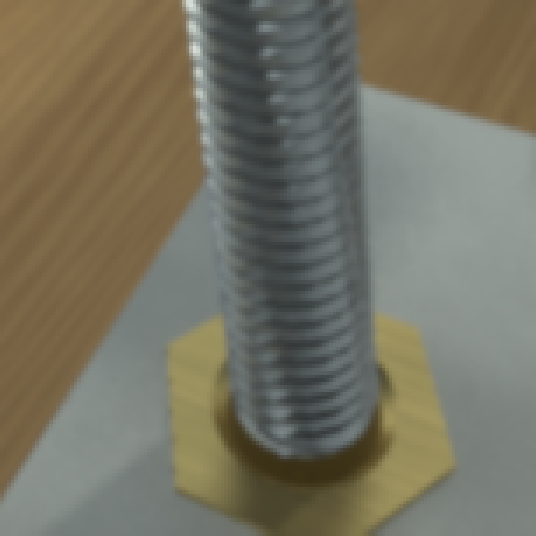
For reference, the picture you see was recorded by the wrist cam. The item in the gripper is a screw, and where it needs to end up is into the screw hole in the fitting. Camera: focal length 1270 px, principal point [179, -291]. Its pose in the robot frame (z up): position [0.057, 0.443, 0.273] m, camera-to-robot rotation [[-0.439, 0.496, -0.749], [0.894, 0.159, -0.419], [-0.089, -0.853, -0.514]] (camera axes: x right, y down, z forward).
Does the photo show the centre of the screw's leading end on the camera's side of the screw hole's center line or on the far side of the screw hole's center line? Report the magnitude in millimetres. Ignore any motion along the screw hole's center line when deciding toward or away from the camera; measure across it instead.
0.5 mm to the camera's side
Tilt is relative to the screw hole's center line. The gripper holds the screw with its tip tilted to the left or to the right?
The tip is tilted to the right.
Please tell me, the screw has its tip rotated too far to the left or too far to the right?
Too far to the right.
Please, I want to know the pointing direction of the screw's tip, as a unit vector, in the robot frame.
[0.11, 0.07, -0.99]
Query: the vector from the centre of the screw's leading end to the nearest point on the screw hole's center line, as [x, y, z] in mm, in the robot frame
[-0.4, -0.3, -0.1]
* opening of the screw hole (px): [304, 402]
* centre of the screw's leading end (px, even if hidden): [305, 394]
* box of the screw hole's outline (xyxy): [226, 335, 383, 477]
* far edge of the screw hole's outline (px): [305, 335]
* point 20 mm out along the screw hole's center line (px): [306, 295]
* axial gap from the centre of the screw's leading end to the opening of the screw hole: 2.2 mm
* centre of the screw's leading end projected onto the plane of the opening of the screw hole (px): [304, 405]
